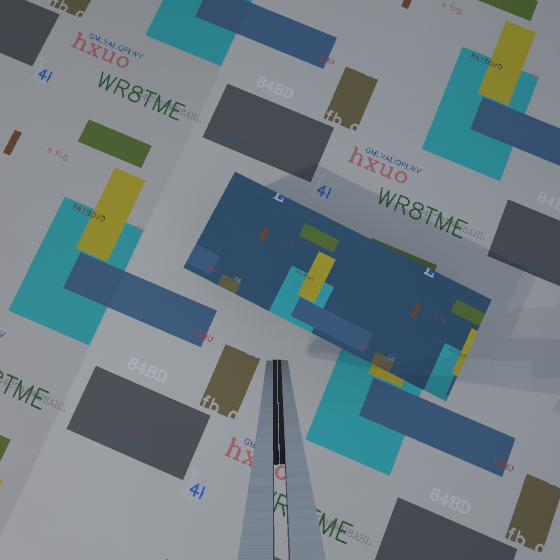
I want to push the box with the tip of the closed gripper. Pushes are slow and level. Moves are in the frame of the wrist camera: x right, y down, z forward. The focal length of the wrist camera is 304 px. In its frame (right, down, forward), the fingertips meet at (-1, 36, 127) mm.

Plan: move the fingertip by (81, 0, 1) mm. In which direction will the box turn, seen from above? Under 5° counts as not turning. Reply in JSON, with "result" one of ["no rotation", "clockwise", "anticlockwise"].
{"result": "anticlockwise"}

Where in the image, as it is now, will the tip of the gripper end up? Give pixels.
(470, 364)

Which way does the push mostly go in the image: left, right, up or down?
right

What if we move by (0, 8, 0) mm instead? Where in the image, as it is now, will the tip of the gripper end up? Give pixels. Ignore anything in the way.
(277, 386)

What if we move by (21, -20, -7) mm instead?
(331, 320)
